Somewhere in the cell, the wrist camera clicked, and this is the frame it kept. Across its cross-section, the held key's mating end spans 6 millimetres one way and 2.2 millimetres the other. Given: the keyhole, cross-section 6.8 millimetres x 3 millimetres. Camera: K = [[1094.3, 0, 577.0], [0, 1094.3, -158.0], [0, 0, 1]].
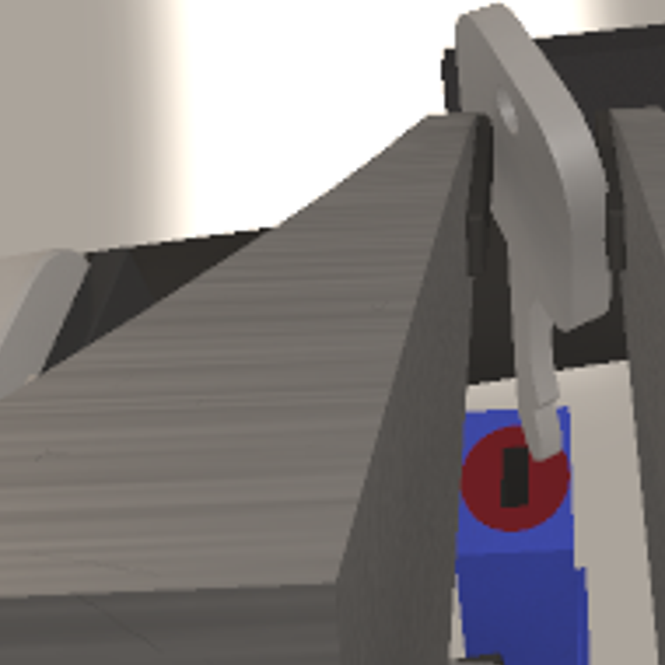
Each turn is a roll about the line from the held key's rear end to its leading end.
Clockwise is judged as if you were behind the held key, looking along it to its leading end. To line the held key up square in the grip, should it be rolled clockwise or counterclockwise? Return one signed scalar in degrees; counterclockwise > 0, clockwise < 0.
-25
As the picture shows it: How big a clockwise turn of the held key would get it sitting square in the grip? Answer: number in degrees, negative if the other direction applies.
+25
